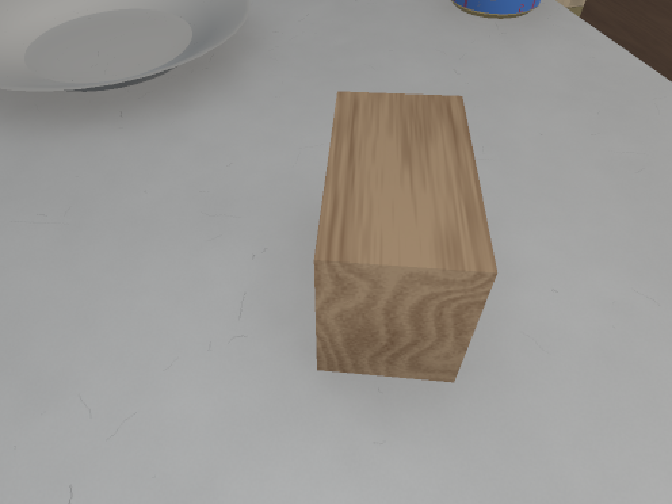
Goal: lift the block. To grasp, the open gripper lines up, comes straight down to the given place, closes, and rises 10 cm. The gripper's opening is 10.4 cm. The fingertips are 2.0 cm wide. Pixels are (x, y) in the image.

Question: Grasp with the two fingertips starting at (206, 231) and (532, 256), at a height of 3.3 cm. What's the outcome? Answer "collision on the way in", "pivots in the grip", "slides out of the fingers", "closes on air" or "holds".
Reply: holds
